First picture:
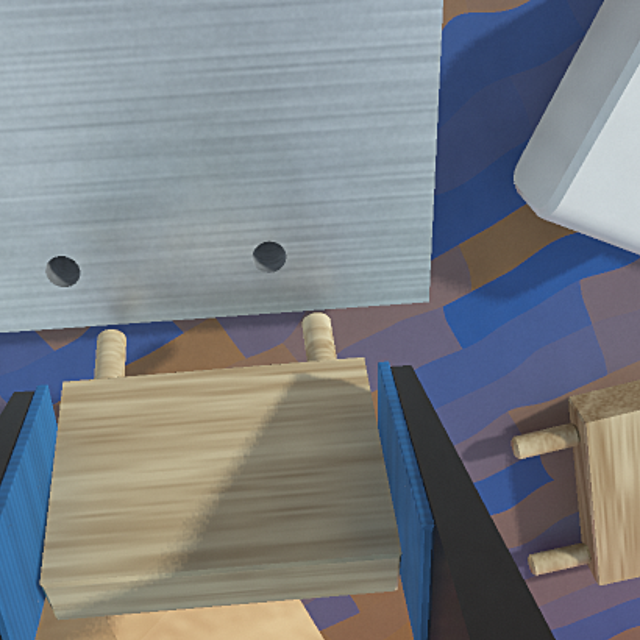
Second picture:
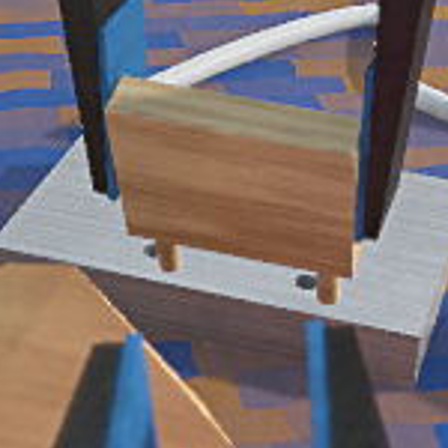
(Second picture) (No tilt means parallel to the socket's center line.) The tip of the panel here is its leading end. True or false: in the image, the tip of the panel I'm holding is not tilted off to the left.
True
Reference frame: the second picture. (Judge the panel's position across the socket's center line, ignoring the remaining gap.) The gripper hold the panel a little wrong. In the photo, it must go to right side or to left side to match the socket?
Left side
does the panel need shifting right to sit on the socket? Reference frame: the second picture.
no
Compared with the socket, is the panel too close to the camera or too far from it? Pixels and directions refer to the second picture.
Too close
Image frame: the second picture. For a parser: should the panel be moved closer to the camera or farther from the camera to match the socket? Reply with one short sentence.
It should be moved farther from the camera.
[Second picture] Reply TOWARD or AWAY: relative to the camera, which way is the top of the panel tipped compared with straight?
TOWARD
